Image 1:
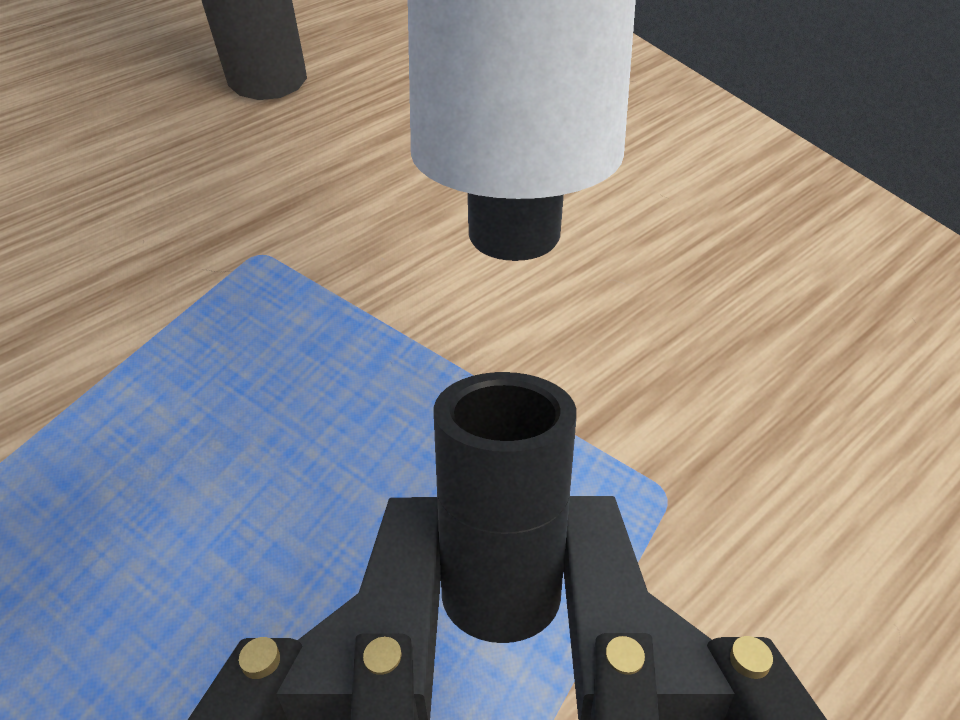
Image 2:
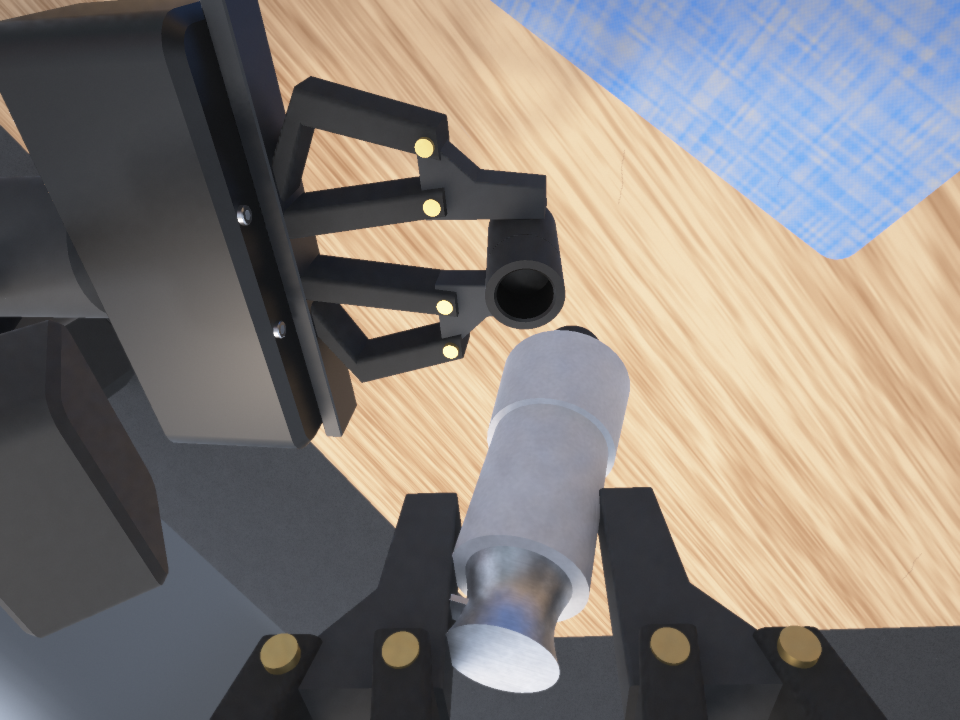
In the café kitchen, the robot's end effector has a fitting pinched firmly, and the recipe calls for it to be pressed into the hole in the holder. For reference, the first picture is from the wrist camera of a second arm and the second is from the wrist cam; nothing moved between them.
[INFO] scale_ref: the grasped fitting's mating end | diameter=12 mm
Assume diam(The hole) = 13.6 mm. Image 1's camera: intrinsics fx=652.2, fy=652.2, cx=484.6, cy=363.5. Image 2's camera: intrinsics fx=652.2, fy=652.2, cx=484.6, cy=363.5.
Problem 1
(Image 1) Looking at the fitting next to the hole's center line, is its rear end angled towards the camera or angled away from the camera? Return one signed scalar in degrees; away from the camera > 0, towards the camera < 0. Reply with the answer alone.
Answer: -13
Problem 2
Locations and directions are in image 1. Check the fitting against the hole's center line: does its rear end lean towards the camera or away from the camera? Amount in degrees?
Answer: 13° towards
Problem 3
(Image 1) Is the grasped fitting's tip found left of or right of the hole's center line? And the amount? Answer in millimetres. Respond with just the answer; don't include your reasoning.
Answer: 1 mm right
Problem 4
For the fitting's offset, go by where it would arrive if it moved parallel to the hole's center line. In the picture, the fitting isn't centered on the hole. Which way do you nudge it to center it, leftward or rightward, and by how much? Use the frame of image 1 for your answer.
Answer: Leftward, 1 mm
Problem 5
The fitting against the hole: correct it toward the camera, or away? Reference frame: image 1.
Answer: toward the camera
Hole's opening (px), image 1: (504, 408)
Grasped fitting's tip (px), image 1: (514, 236)
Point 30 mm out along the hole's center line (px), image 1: (509, 182)
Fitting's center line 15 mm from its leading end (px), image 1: (517, 124)
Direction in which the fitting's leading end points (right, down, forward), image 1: [0.01, 0.74, 0.67]
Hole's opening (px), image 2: (525, 296)
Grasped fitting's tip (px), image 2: (573, 347)
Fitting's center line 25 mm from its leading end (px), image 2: (555, 426)
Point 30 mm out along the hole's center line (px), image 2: (528, 373)
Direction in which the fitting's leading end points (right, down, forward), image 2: [0.24, -0.59, 0.77]
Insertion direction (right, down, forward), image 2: [0.02, -0.60, 0.80]
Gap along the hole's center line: 20 mm
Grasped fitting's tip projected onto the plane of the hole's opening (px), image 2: (566, 297)
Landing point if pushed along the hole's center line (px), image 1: (510, 371)
